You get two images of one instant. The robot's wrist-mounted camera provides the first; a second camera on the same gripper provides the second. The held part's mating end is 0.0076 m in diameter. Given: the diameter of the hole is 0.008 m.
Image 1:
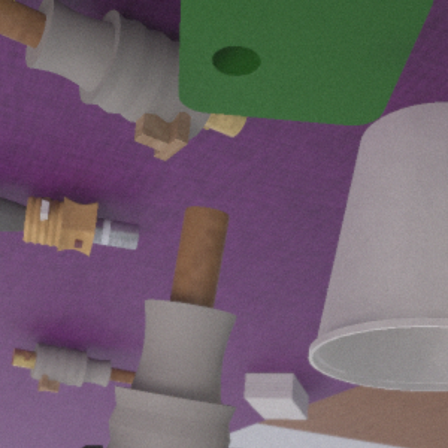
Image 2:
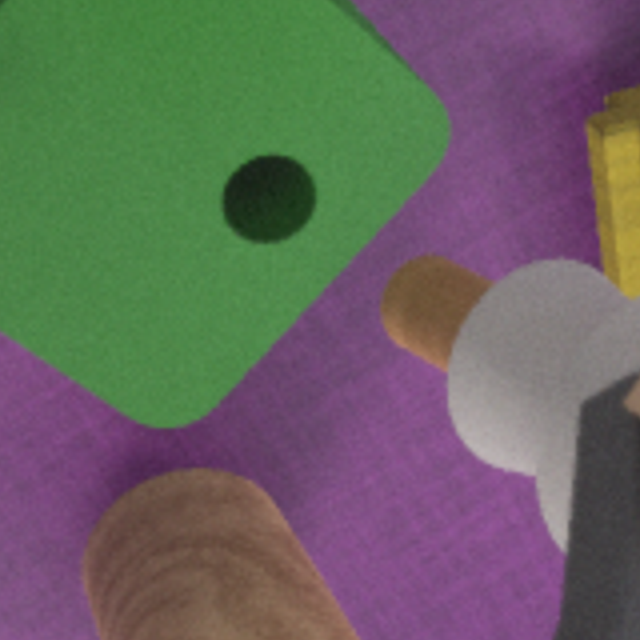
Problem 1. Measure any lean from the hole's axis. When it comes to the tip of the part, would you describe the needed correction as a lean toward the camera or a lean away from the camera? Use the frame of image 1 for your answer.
Away
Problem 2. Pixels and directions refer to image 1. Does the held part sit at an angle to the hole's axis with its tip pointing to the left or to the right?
right
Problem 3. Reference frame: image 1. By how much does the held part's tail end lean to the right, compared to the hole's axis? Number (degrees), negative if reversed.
-5
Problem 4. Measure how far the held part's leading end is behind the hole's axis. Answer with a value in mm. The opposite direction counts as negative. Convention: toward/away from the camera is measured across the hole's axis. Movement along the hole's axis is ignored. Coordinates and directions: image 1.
4.7
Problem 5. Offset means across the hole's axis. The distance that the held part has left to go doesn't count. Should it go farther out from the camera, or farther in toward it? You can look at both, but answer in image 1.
Farther in toward the camera, 4.7 mm.
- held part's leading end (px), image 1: (207, 212)
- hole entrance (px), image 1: (236, 61)
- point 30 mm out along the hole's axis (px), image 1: (221, 230)
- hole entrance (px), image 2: (269, 199)
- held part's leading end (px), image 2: (421, 301)
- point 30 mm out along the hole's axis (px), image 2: (378, 360)
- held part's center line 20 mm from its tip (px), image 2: (571, 382)
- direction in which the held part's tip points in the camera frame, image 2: [-0.63, -0.34, 0.70]
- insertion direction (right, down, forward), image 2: [-0.43, -0.49, 0.76]
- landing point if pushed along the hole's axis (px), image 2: (328, 175)
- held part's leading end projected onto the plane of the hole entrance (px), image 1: (220, 77)
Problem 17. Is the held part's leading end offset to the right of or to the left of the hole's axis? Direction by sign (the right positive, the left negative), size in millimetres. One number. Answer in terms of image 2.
5.2
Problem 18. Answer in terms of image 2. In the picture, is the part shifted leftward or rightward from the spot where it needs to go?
It's shifted rightward.
